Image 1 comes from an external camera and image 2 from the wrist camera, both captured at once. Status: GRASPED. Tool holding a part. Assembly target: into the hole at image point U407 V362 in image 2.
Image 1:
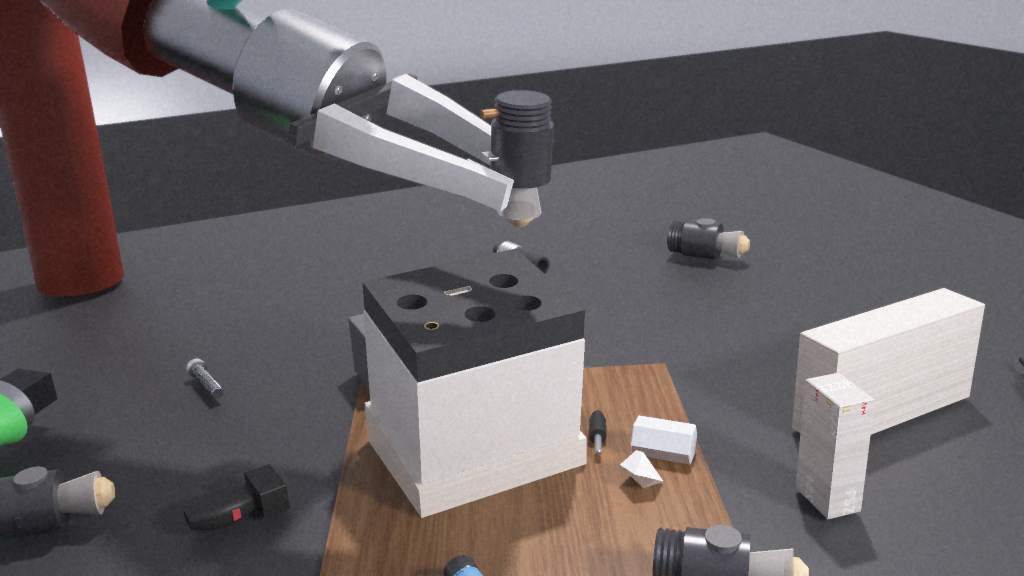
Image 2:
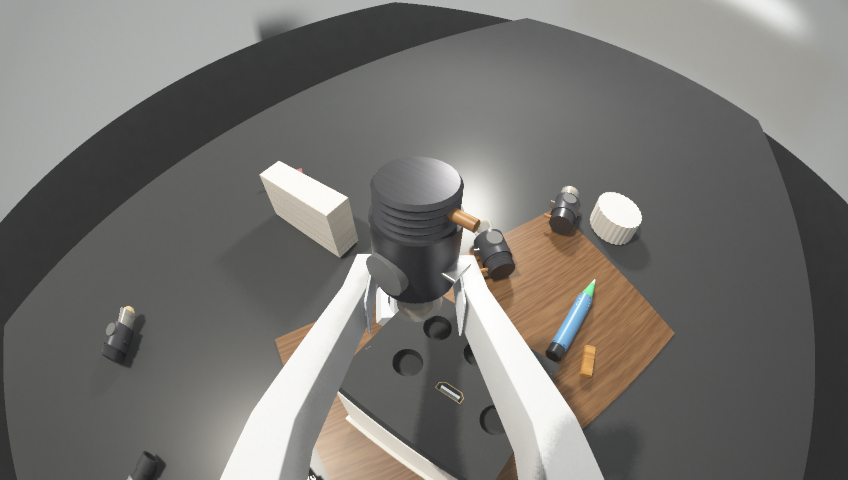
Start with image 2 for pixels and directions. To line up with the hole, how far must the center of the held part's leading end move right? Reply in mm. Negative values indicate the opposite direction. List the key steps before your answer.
Leading end at (415, 307), hole at (407, 362)
Gap along the axis ≈ 37.9 mm
Pushed straight in, it lands at (412, 346)
Its miss has a component of 3.7 px right
Scale that way ≈ 1.89 px/mm
Offset = 3.7 / 1.89 = 2.0 mm
=> -2.0
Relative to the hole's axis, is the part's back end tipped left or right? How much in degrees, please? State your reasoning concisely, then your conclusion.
Leading end at (415, 307)
50 mm back along its center line: (416, 222)
If it were straight, that would be at (420, 223)
The difference has a component of 4.5 px left
At about 3.02 px/mm, that's 4.5 / 3.02 = 1.5 mm
Its back end leans asin(1.5 / 50) = 2° that way, so its leading end points right
=> 2° left
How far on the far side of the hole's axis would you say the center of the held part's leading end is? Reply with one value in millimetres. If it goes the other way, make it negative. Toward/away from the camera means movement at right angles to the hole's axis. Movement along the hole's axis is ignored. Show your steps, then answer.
Image 2: leading end at (415, 307), hole at (407, 362)
Image 1: leading end at (518, 223), hole at (503, 280)
Let g be the gap along the axis, d the offset away from image 2's camera, and s the offset to the right in image 2
s ≈ 2.0 mm
In image 2 it looks 24.4 mm out along the axis: 0.4 g + 0.91 d - 0.01 s = 24.4
In image 1 it looks 30.2 mm out along the axis: 0.88 g - 0.23 d - 0.42 s = 30.2
Solving: g = 37.9 mm, d = 10.2 mm
=> 10.2
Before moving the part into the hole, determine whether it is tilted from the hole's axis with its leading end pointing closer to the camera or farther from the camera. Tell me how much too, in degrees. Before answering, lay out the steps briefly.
Leading end at (415, 307)
50 mm back along its center line: (416, 222)
If it were straight, that would be at (420, 223)
The difference has a component of 0.9 px farther from the camera
At about 2.02 px/mm, that's 0.9 / 2.02 = 0.4 mm
Its back end leans asin(0.4 / 50) = 0° that way
=> 0°
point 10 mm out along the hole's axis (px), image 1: (503, 264)
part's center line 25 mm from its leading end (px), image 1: (520, 178)
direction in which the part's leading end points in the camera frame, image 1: [-0.03, 0.89, 0.46]
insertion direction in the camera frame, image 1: [-0.01, 0.88, 0.48]
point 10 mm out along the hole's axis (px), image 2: (408, 354)
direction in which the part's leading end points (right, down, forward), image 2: [-0.02, 0.72, 0.70]
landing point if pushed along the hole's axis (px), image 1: (517, 286)
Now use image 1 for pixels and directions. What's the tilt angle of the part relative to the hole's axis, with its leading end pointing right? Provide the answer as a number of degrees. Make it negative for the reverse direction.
-1
